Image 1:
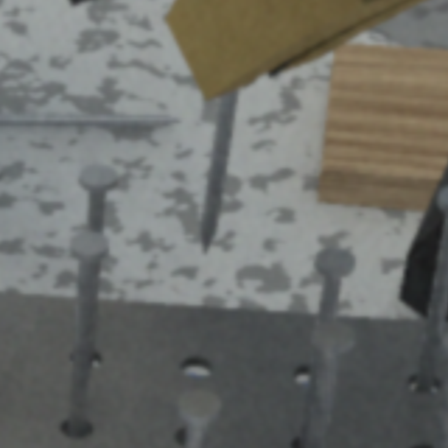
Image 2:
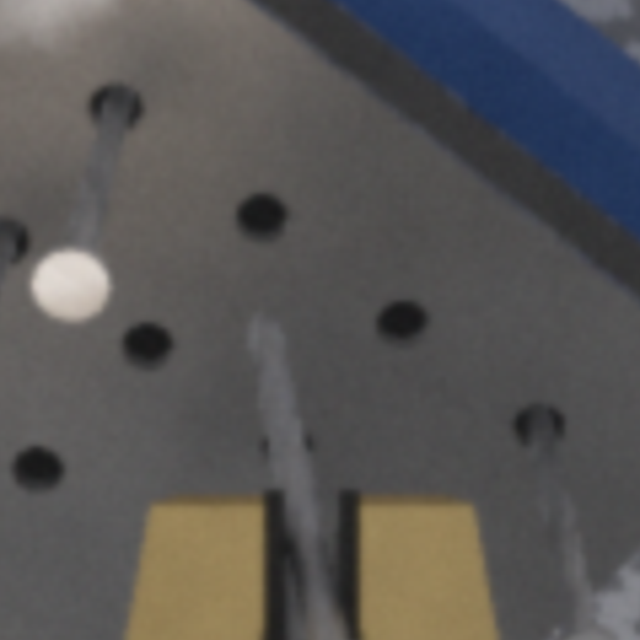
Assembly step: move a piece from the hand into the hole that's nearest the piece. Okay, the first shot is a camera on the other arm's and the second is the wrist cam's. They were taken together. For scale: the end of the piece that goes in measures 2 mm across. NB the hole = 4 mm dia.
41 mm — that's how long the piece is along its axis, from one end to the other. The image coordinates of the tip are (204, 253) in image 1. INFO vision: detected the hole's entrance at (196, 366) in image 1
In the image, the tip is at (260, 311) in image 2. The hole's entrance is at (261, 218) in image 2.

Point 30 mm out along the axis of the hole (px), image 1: (219, 160)
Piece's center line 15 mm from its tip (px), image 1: (222, 138)
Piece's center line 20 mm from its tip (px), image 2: (291, 465)
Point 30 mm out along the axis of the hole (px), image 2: (249, 443)
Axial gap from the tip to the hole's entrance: 16.2 mm
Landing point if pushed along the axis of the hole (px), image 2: (266, 204)
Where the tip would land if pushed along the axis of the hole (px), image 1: (193, 361)
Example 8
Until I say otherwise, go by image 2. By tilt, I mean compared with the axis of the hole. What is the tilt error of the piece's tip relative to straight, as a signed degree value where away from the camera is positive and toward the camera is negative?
+4°
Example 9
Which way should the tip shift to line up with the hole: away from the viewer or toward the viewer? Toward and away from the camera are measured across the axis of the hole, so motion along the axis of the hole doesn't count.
Away
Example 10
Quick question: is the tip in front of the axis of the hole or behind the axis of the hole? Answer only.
In front
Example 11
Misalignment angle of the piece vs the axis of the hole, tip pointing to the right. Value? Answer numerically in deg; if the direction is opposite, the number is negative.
-6
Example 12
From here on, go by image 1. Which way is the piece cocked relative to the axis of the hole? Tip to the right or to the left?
Left
